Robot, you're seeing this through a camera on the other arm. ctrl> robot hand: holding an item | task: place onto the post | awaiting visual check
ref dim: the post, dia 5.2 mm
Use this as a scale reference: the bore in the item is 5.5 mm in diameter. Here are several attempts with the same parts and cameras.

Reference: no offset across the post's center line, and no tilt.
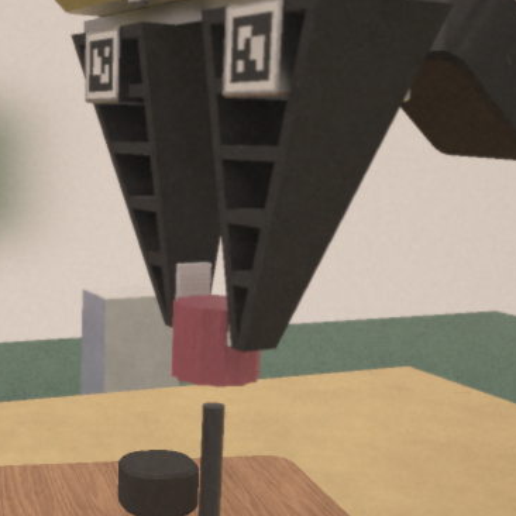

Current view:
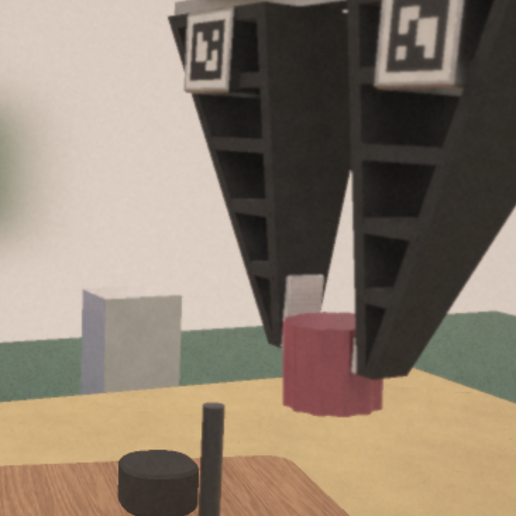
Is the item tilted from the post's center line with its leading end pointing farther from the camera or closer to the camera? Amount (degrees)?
0°

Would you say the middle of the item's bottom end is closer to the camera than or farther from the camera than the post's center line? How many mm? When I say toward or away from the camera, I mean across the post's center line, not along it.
closer, 20.9 mm

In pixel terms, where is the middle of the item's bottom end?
[332, 403]

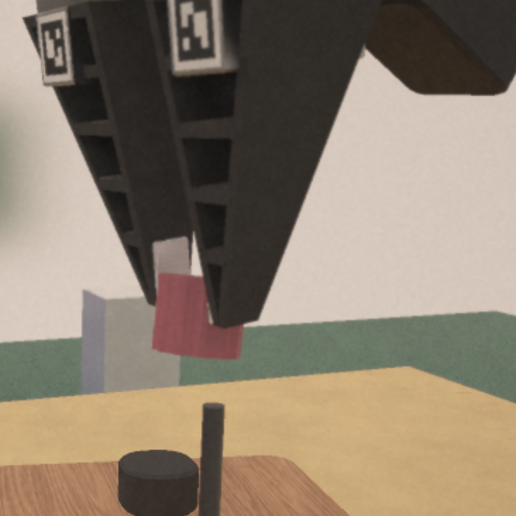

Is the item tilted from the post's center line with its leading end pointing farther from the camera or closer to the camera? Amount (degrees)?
closer, 7°

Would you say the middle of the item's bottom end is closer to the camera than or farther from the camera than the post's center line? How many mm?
closer, 3.0 mm

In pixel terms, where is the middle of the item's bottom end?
[195, 353]

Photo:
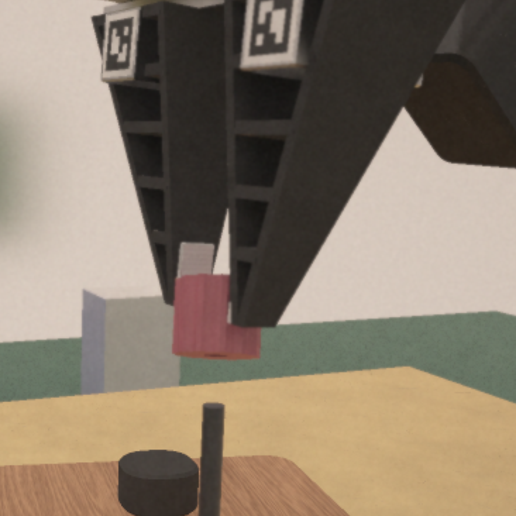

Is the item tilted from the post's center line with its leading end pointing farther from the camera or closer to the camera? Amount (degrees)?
closer, 18°

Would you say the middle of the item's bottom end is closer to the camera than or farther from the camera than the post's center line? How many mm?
0.0 mm

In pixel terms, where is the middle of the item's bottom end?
[215, 355]

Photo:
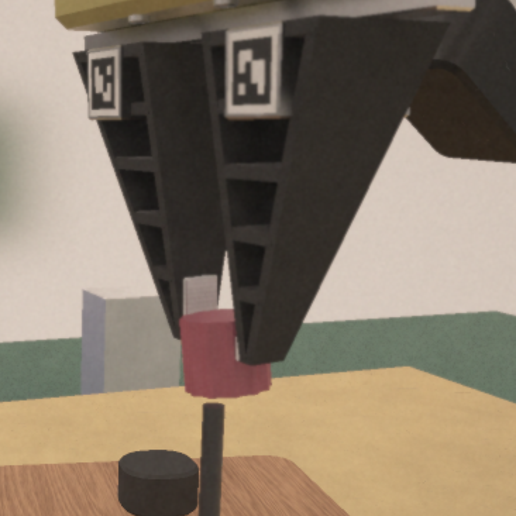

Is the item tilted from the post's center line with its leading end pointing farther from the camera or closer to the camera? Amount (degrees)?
closer, 2°

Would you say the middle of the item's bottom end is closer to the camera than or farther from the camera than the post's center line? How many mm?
farther, 2.4 mm

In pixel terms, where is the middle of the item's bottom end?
[228, 388]

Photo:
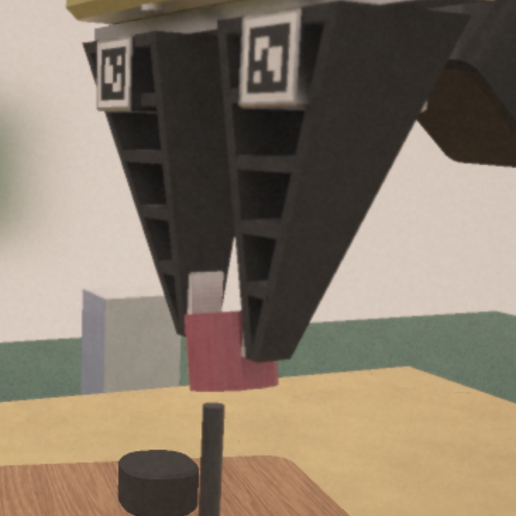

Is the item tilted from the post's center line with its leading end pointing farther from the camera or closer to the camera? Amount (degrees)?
closer, 10°

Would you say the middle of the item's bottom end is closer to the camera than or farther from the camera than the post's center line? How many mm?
closer, 2.9 mm

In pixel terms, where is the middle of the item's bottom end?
[234, 387]

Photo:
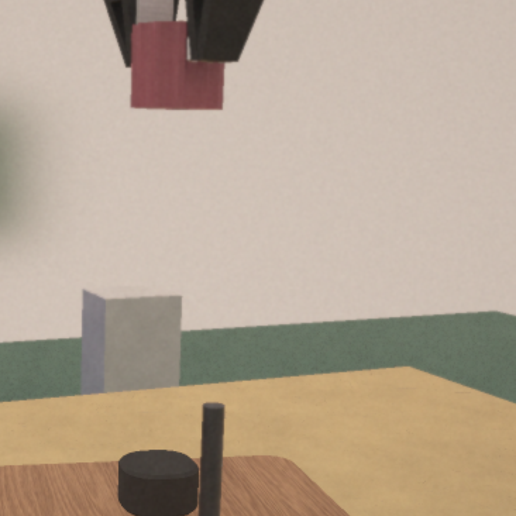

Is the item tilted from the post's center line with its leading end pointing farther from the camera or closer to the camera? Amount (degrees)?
0°

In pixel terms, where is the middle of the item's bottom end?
[176, 108]

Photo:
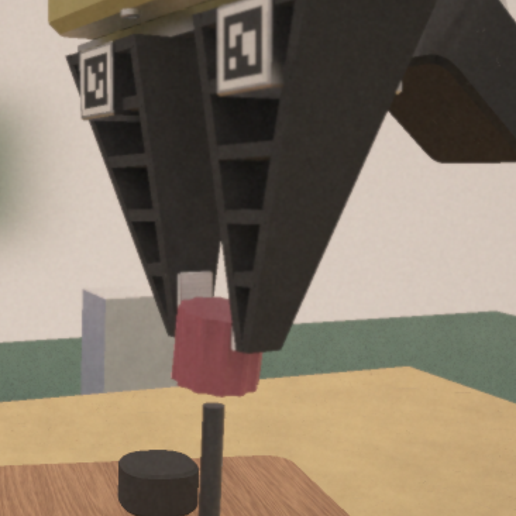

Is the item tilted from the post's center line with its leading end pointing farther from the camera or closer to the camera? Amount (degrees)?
farther, 6°

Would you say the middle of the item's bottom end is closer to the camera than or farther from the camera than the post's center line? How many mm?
0.0 mm

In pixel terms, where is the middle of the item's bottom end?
[214, 380]
